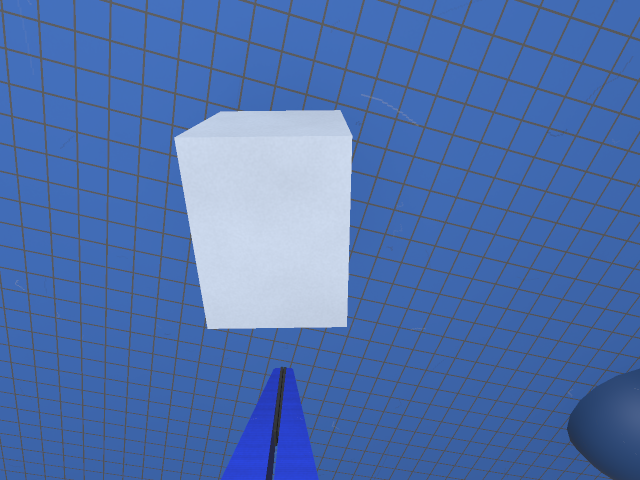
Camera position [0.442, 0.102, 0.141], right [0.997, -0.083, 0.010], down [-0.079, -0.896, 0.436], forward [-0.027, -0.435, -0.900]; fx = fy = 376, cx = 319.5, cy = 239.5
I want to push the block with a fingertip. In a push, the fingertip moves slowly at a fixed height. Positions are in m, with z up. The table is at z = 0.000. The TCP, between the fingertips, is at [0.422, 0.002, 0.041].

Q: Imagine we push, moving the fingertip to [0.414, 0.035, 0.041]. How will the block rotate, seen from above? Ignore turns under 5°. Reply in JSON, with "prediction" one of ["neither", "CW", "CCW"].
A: {"prediction": "CW"}
